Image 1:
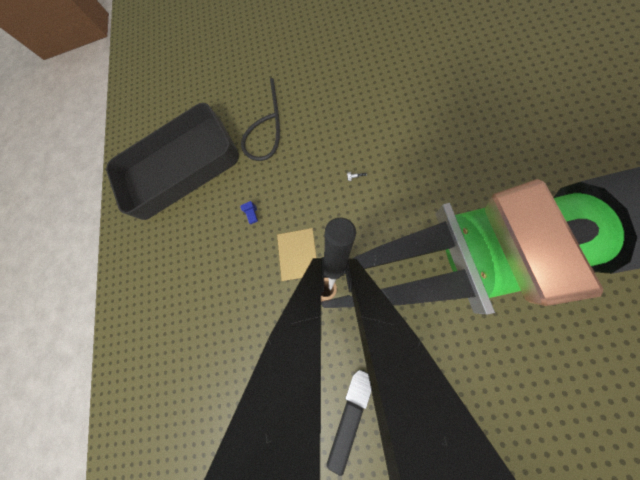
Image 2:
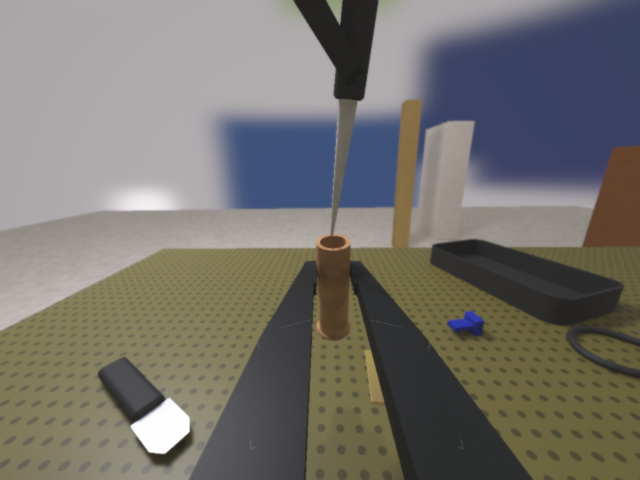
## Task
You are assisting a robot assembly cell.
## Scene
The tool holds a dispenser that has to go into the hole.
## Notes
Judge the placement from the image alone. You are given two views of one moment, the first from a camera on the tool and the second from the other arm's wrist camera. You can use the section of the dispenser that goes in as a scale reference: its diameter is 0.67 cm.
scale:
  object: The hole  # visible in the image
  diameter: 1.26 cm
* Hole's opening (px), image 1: (325, 288)
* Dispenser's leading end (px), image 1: (330, 288)
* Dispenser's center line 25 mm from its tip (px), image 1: (331, 281)
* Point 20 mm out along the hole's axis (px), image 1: (327, 286)
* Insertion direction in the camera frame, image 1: [-0.02, 0.26, 0.96]
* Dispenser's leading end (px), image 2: (331, 235)
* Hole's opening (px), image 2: (333, 241)
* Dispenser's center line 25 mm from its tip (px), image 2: (338, 180)
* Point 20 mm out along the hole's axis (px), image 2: (332, 201)
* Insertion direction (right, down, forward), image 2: [0.03, 0.88, 0.47]
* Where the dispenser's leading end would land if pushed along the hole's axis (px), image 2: (331, 245)
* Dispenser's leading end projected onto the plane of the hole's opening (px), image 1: (330, 288)

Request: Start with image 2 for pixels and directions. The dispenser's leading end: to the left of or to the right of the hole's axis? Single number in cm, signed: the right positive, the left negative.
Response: -0.1

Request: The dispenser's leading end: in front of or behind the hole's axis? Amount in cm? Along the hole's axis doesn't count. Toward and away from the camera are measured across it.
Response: 0.3 cm in front

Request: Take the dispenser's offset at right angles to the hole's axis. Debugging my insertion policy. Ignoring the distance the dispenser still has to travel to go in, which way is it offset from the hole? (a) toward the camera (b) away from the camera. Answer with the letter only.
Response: a

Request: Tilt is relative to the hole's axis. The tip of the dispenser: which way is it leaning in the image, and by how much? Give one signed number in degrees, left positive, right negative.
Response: 6.7°

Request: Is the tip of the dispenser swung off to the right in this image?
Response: No.
